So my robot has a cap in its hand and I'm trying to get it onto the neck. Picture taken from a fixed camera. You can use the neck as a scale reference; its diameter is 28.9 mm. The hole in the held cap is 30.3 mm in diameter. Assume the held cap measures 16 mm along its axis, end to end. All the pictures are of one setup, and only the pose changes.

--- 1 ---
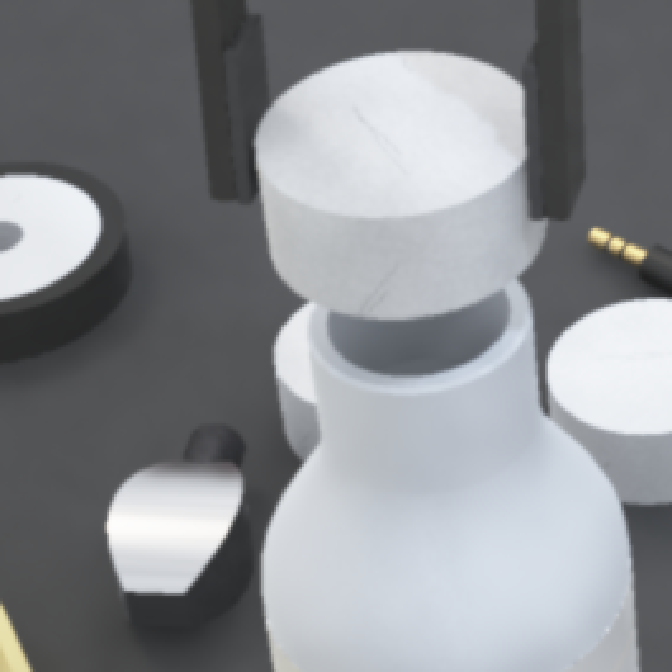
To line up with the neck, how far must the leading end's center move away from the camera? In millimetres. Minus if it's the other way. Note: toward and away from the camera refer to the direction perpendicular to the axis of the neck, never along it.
0
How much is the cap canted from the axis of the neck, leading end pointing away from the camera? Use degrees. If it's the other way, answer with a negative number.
0
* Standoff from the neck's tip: 14 mm

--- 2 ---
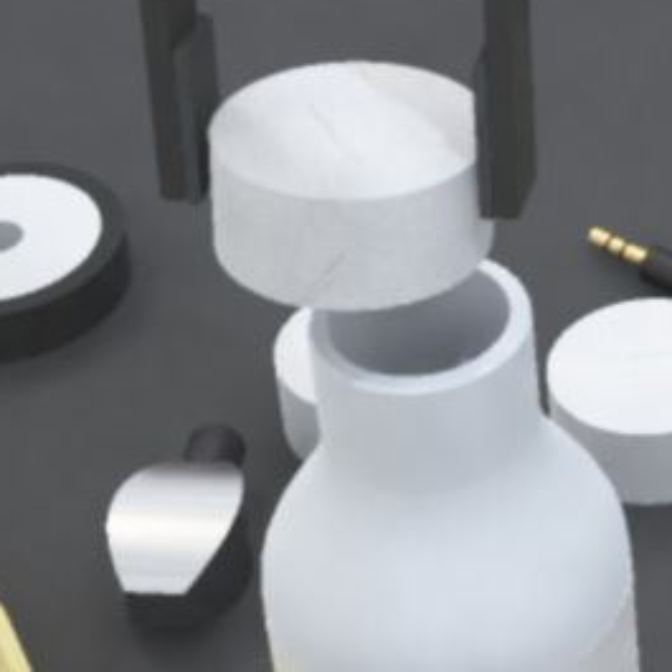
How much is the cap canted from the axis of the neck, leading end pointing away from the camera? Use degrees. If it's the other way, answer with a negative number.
-6
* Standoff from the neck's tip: 13 mm

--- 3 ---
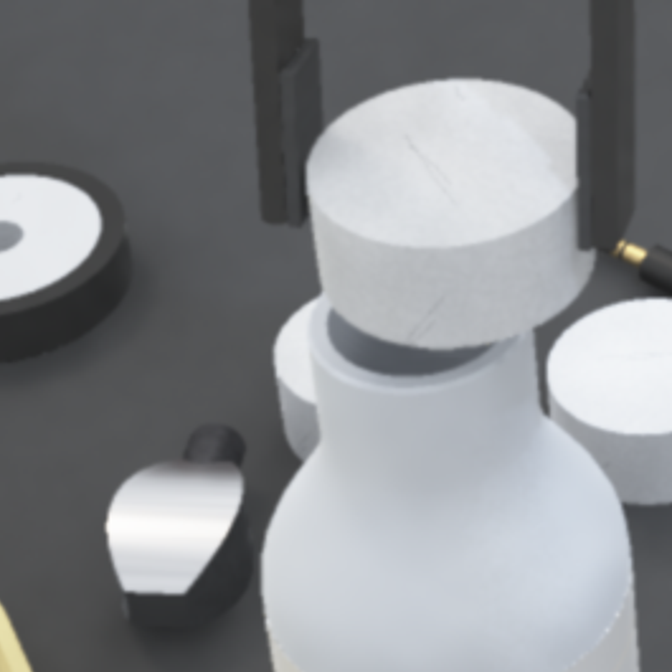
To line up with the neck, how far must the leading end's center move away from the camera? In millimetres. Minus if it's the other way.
3
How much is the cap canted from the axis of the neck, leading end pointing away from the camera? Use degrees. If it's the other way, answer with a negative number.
0
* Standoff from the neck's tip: 10 mm

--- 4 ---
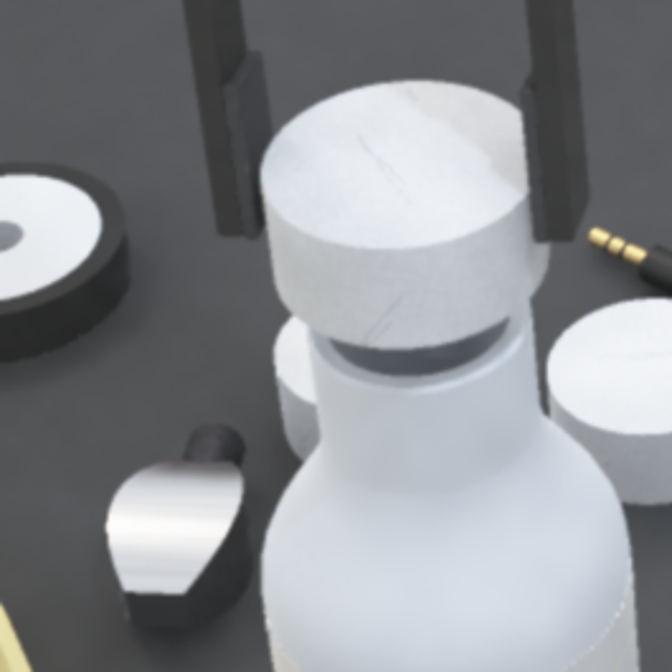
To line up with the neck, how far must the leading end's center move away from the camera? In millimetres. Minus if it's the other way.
0
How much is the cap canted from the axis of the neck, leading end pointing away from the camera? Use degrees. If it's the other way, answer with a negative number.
0
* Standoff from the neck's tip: 9 mm

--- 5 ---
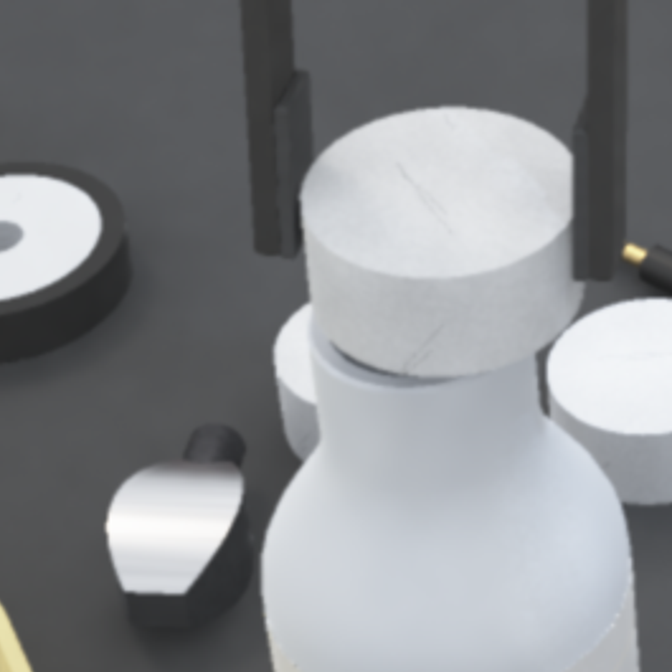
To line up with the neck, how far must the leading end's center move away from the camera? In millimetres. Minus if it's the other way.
3
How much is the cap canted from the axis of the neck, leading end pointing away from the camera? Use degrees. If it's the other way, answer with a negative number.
1
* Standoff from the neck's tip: 6 mm

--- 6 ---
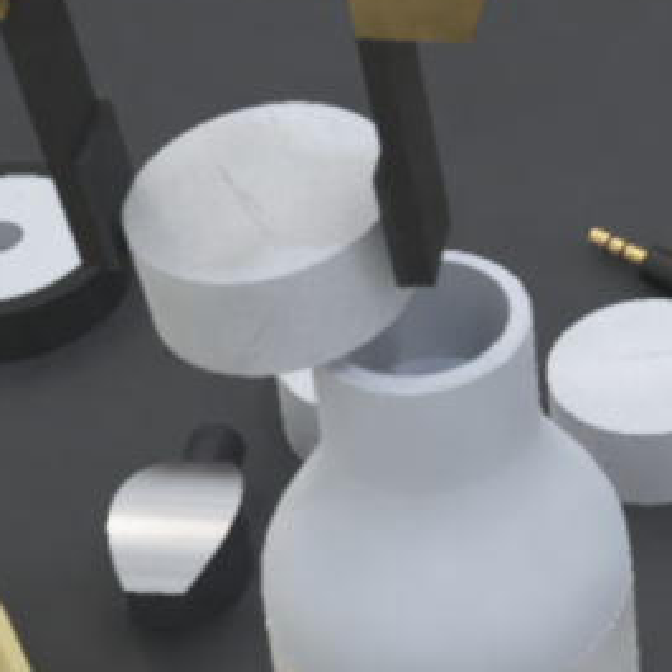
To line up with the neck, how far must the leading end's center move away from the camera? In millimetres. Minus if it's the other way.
-6
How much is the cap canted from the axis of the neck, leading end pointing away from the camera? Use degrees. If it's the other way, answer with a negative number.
2
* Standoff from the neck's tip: 4 mm

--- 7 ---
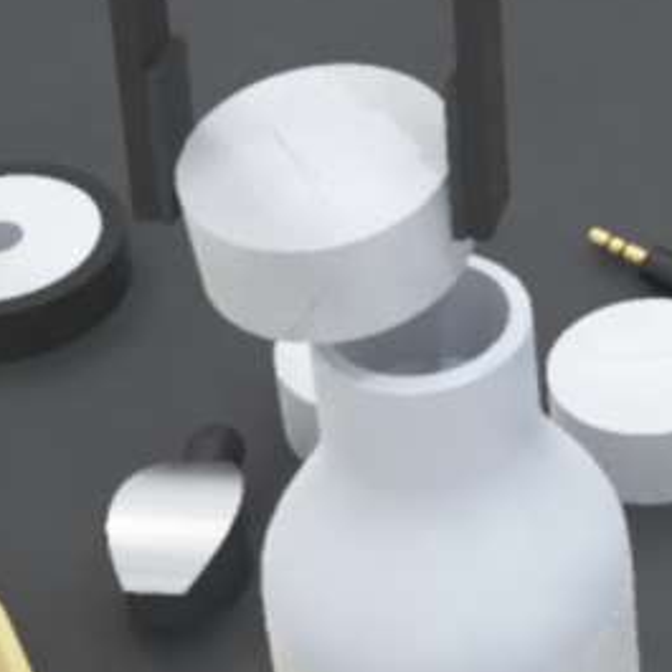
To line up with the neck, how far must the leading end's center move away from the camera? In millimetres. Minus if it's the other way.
-2
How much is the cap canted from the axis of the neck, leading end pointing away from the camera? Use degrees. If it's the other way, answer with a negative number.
4
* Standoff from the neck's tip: 11 mm

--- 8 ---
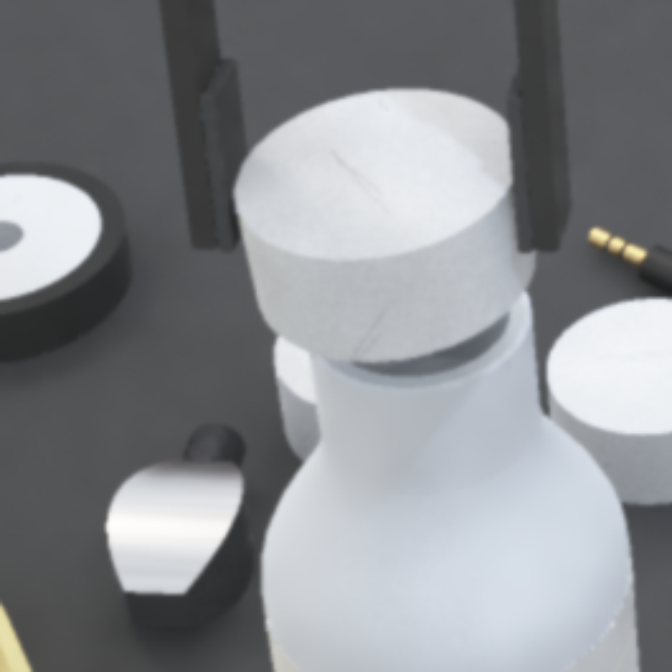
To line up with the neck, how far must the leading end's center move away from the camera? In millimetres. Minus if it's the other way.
7
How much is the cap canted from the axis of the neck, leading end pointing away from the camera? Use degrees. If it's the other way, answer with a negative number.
-1
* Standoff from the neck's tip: 13 mm
